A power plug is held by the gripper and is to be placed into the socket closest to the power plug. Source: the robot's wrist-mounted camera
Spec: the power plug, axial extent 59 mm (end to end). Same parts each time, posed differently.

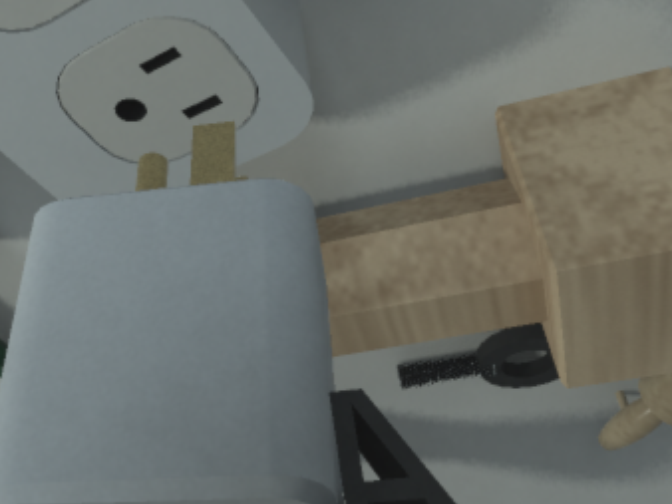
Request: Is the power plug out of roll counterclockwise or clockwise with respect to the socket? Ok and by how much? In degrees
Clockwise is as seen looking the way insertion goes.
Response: clockwise, 22°
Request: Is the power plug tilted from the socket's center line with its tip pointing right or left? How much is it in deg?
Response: right, 2°
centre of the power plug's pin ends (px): (189, 156)

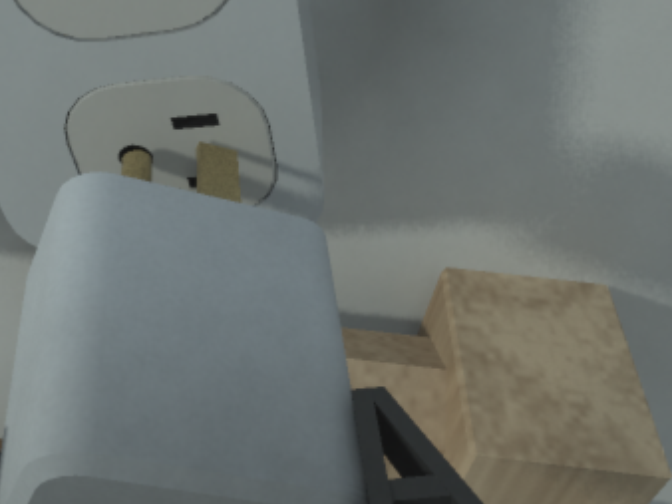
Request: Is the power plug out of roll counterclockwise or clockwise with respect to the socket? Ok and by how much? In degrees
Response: clockwise, 31°
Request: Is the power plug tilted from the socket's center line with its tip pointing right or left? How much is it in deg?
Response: left, 6°
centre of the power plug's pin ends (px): (172, 167)

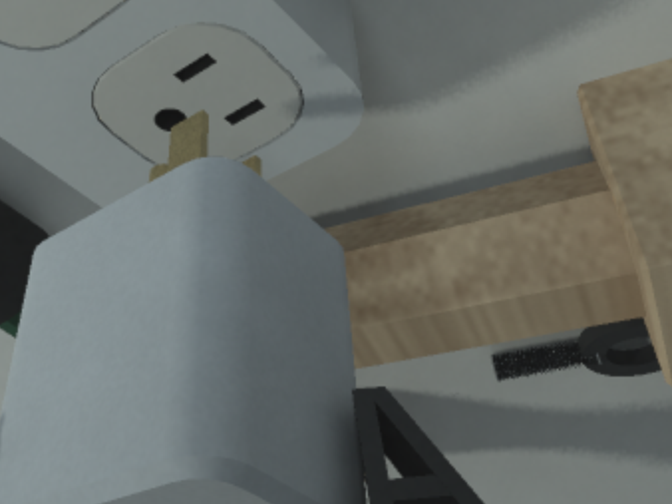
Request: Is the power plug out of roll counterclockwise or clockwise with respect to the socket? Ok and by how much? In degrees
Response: 0°
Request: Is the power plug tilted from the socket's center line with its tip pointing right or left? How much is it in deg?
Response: 0°
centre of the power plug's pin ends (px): (192, 156)
